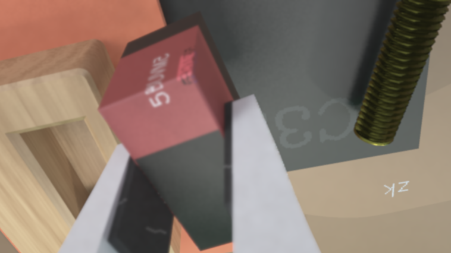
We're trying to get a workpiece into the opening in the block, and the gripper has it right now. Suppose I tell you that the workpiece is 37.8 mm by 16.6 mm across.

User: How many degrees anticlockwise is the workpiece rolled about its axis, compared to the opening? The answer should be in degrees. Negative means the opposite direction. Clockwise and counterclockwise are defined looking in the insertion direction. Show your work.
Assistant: Across its leading end, its midline runs from (170, 113) to (236, 88)
Matched to the opening, that would run from (167, 107) to (238, 94)
So it's rolled about 11° anticlockwise
Answer: 11

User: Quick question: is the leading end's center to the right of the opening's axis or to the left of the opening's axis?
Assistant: right

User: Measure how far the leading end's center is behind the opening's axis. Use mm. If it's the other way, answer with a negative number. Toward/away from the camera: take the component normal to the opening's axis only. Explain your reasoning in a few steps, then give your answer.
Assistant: Leading end at (202, 101), opening at (82, 187)
Gap along the axis ≈ 3.0 mm
Pushed straight in, it lands at (202, 94)
Its miss has a component of 115.2 px toward the viewer
Scale that way ≈ 3.1 px/mm
Offset = 115.2 / 3.1 = 37.2 mm
Answer: -37.2

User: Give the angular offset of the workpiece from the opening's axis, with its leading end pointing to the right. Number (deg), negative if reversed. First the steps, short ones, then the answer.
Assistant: Leading end at (202, 101)
20 mm back along its center line: (198, 153)
If it were straight, that would be at (202, 154)
The difference has a component of 3.6 px to the left
At about 5.14 px/mm, that's 3.6 / 5.14 = 0.7 mm
Its tail end leans asin(0.7 / 20) = 2° that way, so its leading end points to the right
Answer: 2

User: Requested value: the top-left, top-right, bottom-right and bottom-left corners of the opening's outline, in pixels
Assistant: (16, 138), (82, 124), (136, 227), (82, 237)
